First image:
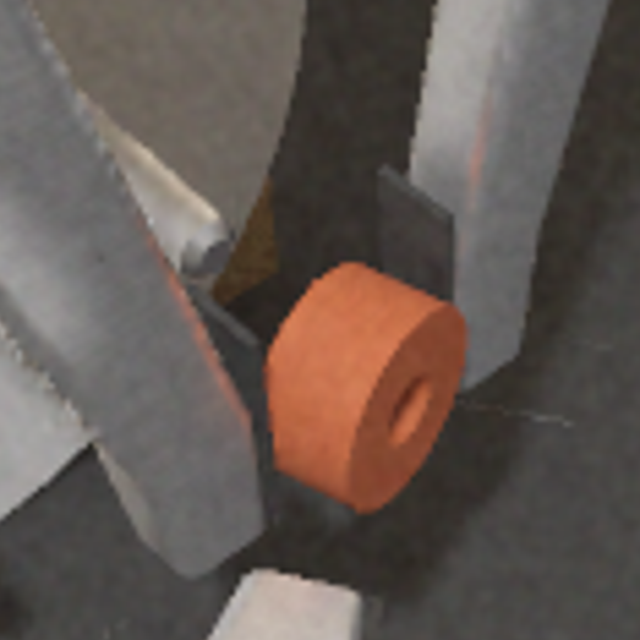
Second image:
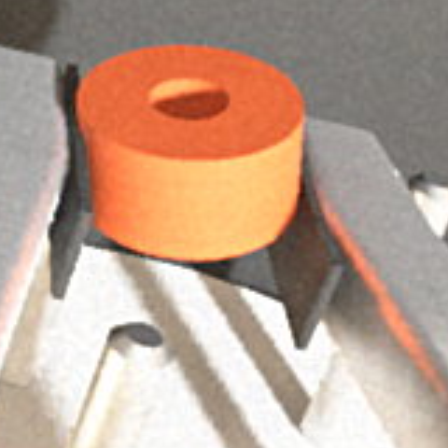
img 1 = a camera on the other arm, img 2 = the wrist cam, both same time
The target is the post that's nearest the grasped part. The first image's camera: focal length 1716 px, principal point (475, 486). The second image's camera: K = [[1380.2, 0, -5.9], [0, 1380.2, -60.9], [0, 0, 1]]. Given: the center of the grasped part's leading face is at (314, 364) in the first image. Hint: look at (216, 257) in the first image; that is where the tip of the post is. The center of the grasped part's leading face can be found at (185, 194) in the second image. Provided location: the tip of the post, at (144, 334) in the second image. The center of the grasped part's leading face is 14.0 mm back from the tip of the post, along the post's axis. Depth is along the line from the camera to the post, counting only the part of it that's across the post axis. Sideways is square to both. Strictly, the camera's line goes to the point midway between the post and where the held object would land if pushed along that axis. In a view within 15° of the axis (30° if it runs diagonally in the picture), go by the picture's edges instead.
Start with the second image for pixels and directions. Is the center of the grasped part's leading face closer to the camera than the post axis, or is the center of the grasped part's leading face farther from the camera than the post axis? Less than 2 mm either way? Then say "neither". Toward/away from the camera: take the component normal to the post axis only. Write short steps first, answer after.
The second image: leading end at (185, 194), post at (144, 334)
The first image: leading end at (314, 364), post at (216, 257)
Let g be the gap along the axis, d the offset away from the second image's camera, and s the offset to the right in the second image
s ≈ -1.0 mm
In the second image it looks 13.0 mm out along the axis: 0.82 g + 0.57 d = 13.0
In the first image it looks 1.3 mm across the axis (down is positive): 0.72 d + 0.69 s = 1.3
Solving: g = 13.9 mm, d = 2.8 mm
So: Farther
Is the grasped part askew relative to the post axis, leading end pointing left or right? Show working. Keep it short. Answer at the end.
Leading end at (185, 194)
10 mm back along its center line: (189, 100)
If it were straight, that would be at (220, 101)
The difference has a component of 29.5 px left
At about 11.4 px/mm, that's 29.5 / 11.4 = 2.6 mm
Its tail end leans asin(2.6 / 10) = 15° that way, so its leading end points right
So: Right
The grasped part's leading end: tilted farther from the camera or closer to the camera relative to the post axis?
Farther
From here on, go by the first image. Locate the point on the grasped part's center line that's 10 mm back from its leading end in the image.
(407, 409)
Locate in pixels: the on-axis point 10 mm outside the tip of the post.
(284, 318)
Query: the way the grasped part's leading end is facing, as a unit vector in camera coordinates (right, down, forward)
[-0.86, -0.42, 0.30]
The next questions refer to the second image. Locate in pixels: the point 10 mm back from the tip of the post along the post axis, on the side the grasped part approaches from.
(177, 248)
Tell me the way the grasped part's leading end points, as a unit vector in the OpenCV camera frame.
[0.03, 0.91, 0.41]
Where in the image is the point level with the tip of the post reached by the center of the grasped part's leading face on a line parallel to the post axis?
(140, 315)
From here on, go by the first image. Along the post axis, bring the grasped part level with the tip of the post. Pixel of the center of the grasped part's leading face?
(219, 278)
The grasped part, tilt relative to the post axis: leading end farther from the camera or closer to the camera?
Closer
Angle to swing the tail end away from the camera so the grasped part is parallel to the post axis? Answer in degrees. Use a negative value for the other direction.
-6
